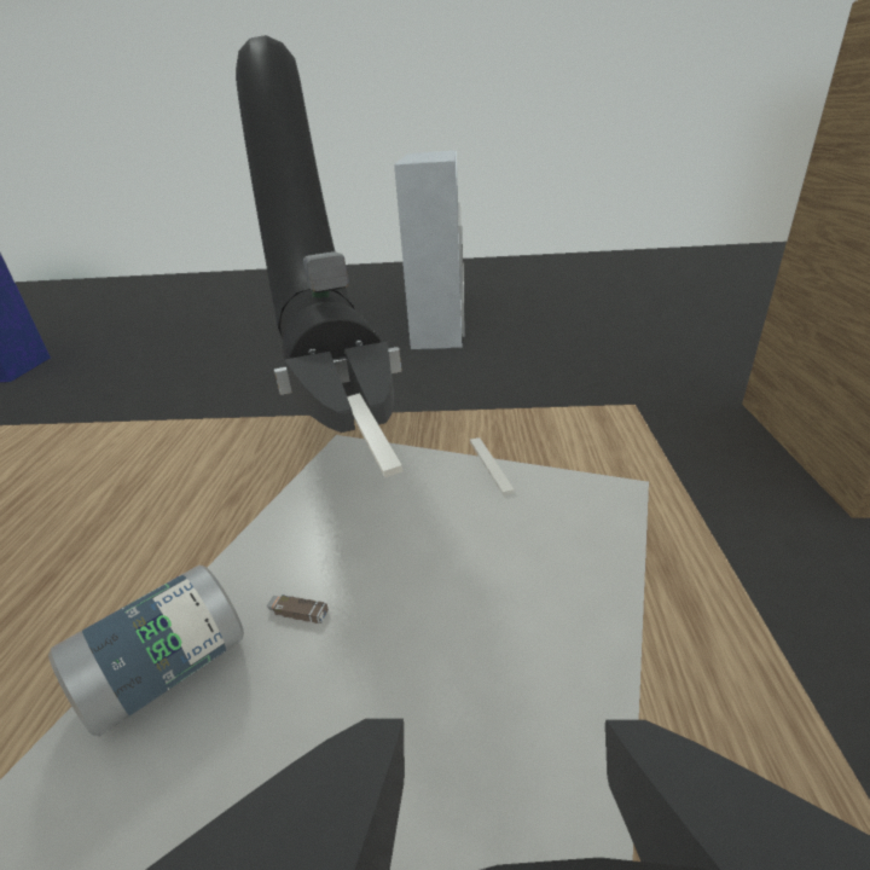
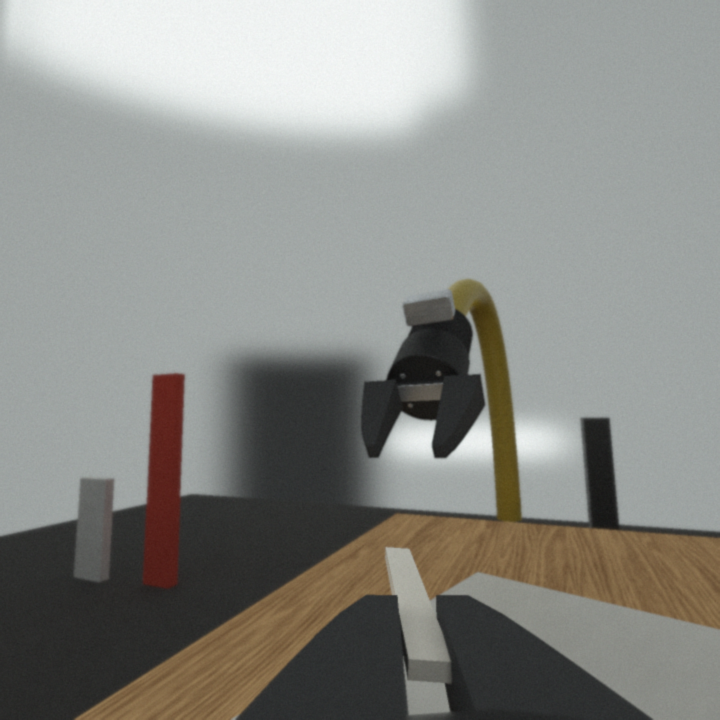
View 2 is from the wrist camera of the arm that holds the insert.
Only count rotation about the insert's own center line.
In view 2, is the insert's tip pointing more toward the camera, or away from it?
Away
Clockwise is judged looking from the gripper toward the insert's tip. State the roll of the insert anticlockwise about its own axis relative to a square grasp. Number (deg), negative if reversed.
-5
